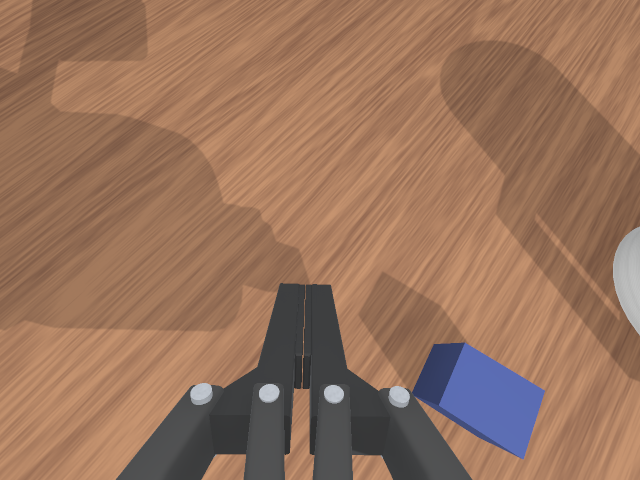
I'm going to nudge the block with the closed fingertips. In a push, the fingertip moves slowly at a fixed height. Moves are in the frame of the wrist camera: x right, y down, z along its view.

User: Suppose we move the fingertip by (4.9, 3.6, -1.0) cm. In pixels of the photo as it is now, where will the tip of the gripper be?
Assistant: (439, 404)

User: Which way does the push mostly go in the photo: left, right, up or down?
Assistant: right

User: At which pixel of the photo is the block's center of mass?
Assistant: (471, 392)

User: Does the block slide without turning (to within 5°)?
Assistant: No
